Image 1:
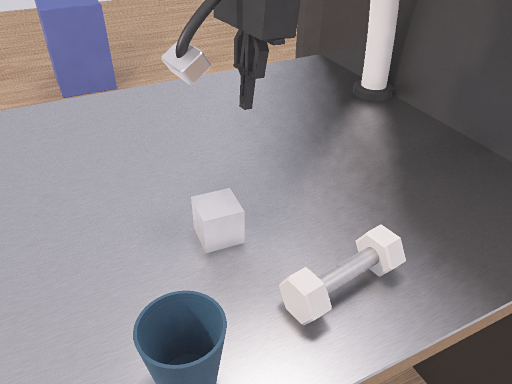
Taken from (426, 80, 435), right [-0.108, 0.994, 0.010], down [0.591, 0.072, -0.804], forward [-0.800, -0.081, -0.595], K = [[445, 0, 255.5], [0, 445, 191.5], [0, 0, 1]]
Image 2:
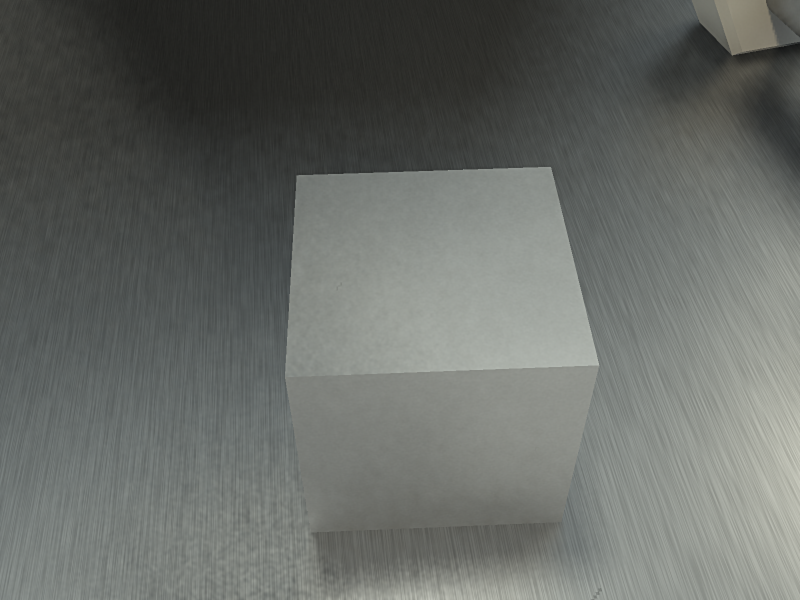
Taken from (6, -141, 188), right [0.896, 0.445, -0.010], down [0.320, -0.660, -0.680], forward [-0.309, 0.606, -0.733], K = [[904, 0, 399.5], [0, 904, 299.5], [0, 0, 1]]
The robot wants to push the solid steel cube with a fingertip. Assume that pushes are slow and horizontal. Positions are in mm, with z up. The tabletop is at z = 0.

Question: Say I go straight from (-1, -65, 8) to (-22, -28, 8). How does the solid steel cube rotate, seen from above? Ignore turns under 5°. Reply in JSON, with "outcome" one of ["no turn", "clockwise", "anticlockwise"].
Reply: {"outcome": "anticlockwise"}

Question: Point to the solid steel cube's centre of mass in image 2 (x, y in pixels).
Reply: (430, 350)
